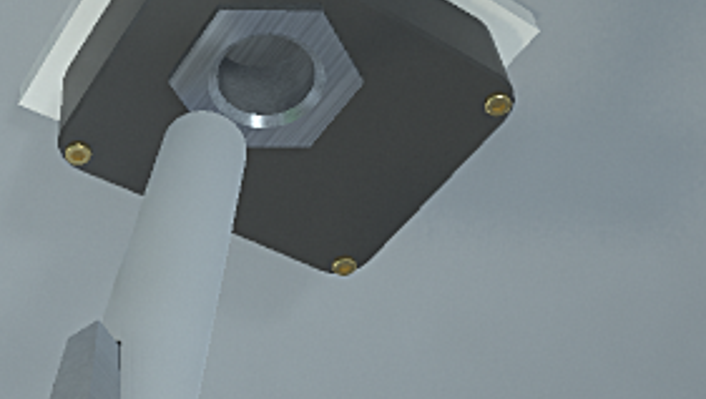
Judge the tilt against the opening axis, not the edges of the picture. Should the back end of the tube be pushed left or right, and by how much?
Right, 7°

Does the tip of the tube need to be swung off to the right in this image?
No.

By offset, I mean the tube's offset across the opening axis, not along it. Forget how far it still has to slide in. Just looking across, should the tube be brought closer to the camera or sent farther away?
closer

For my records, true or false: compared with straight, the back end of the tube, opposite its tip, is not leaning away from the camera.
True

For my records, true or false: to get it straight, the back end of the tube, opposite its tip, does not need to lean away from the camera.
False

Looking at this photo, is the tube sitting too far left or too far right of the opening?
It's sitting too far left.
